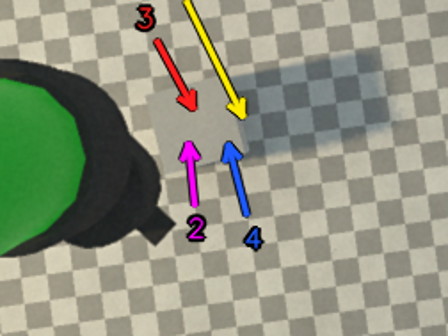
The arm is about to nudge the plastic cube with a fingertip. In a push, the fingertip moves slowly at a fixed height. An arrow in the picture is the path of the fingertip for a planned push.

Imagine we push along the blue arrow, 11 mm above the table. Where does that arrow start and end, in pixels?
From (246, 214) to (228, 145)

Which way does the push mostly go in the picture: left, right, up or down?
up

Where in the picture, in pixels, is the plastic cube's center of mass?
(198, 124)

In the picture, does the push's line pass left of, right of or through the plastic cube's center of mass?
Right of it

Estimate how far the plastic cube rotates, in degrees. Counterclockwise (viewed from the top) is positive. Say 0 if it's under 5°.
18
